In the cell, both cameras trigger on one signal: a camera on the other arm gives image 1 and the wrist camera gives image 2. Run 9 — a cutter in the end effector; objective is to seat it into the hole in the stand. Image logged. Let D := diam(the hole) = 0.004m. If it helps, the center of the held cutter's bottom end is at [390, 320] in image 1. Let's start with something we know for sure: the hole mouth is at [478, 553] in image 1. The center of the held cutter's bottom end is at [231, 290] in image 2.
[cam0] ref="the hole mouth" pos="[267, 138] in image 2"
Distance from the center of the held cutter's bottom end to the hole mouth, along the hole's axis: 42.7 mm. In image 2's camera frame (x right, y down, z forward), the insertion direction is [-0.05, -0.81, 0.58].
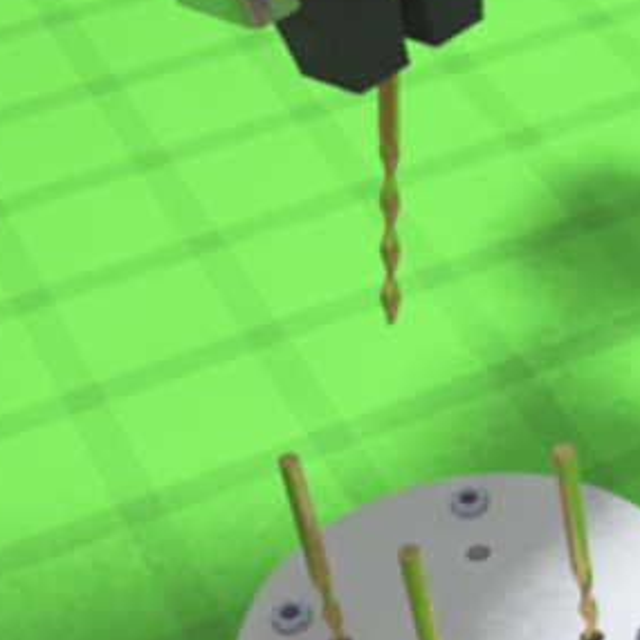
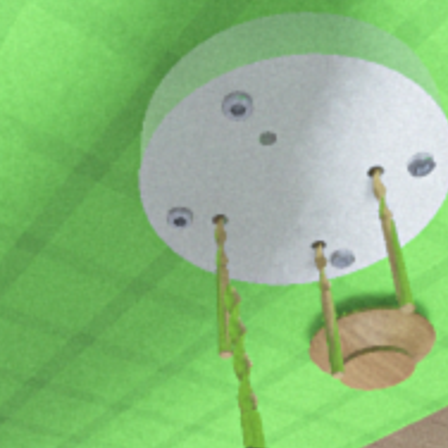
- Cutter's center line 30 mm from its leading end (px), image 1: [389, 129]
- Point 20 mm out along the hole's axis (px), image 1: [460, 460]
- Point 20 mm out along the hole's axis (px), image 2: [274, 206]
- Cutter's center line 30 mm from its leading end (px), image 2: [251, 423]
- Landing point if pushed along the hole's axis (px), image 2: [223, 129]
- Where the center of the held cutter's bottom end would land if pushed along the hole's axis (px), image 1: [435, 527]

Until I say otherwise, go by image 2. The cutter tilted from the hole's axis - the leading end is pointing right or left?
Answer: Left

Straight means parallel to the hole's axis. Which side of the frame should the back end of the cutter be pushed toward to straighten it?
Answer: Left

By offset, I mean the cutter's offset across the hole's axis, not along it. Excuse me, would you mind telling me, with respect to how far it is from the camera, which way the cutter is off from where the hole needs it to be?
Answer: Too near the camera

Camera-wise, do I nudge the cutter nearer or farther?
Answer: farther

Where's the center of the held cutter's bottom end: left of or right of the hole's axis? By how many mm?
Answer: Left, 9.3 mm

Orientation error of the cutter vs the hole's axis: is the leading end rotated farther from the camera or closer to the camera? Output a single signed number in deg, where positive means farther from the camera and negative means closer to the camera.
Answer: +13

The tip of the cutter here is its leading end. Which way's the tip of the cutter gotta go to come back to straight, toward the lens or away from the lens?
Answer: Toward
